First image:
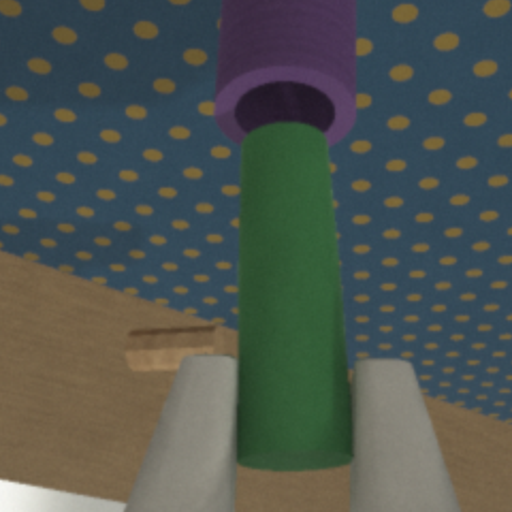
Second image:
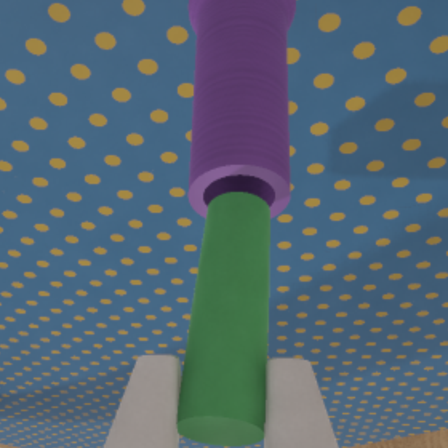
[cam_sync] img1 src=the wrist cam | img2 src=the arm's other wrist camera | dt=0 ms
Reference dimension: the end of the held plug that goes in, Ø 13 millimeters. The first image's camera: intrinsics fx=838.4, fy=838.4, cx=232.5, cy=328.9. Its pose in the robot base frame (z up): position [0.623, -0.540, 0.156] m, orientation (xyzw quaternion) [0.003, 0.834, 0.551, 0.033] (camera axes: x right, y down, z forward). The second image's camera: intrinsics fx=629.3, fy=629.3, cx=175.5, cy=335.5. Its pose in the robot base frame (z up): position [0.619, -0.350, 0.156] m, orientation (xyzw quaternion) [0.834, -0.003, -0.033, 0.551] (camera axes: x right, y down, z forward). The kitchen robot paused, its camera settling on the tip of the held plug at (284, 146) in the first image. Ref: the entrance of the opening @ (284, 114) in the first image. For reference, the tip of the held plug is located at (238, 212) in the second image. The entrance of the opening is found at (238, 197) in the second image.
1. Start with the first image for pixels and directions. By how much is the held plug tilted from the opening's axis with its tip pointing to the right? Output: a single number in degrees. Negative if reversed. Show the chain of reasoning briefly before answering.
Tip at (284, 146)
30 mm back along its center line: (292, 362)
If it were straight, that would be at (277, 357)
The difference has a component of 15.4 px to the right
At about 8.36 px/mm, that's 15.4 / 8.36 = 1.8 mm
Its tail end leans asin(1.8 / 30) = 3° that way, so its tip points to the left
So: -3
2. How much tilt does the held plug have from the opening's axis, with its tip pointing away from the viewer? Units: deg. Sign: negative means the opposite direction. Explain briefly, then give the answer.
If it were straight, the held plug would be seen about 55° from end-on
It's seen about 59° from end-on
Its tail end leans 59 - 55 = 4° away from the viewer, so its tip points toward the viewer
So: -4
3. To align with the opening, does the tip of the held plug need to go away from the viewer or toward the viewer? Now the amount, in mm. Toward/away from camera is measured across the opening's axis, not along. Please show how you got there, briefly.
The first image: tip at (284, 146), opening at (284, 114)
The second image: tip at (238, 212), opening at (238, 197)
Let g be the gap along the axis, d the offset away from the first image's camera, and s the offset to the right in the first image
s ≈ 0.1 mm
In the first image it looks 4.1 mm out along the axis: 0.79 g + 0.61 d = 4.1
In the second image it looks 2.8 mm out along the axis: 0.81 g - 0.58 d - 0.03 s = 2.8
Solving: g = 4.3 mm, d = 1.2 mm
So: 1.2 mm toward
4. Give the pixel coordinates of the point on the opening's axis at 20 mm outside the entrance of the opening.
(280, 246)
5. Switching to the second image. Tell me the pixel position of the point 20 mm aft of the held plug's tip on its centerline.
(230, 307)
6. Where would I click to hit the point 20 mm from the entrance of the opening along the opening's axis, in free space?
(237, 292)
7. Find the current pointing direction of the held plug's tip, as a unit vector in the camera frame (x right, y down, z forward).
[0.11, -0.89, 0.45]
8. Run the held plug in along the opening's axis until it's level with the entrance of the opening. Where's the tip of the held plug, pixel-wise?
(239, 193)
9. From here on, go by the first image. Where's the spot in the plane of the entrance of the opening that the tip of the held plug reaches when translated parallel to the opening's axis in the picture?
(285, 120)
